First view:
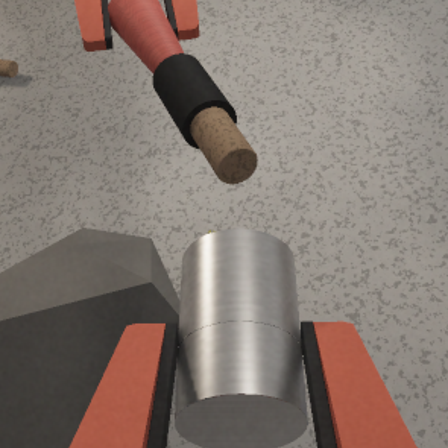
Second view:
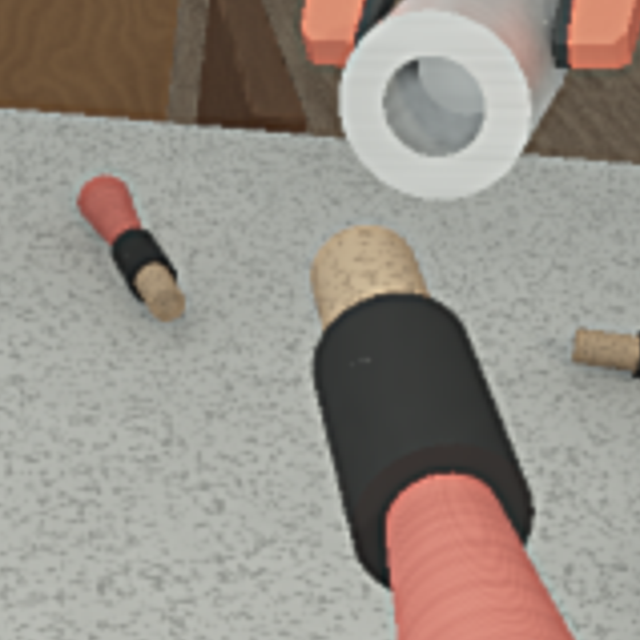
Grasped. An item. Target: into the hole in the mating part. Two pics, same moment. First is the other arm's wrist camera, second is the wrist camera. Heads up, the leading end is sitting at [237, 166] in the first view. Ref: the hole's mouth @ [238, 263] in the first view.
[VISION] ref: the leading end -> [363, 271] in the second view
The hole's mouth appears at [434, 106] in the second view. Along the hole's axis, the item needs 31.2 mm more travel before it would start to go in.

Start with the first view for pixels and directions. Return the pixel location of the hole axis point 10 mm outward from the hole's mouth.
[237, 221]
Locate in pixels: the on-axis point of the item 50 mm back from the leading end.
[167, 61]
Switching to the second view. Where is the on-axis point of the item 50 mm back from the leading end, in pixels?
[466, 594]
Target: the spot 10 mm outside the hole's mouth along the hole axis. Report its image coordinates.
[413, 132]
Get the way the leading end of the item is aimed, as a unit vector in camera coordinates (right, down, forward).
[-0.17, -0.43, 0.89]
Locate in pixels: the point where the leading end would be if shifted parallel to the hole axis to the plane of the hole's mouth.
[433, 172]
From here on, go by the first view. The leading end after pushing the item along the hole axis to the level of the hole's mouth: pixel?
[240, 286]
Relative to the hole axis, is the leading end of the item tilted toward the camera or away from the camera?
toward
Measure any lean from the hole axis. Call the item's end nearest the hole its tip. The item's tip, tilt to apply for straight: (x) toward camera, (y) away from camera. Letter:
y
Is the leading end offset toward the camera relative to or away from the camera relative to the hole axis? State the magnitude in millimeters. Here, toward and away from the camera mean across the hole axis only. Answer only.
away, 7.3 mm
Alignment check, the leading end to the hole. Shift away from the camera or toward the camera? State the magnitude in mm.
toward, 7.3 mm
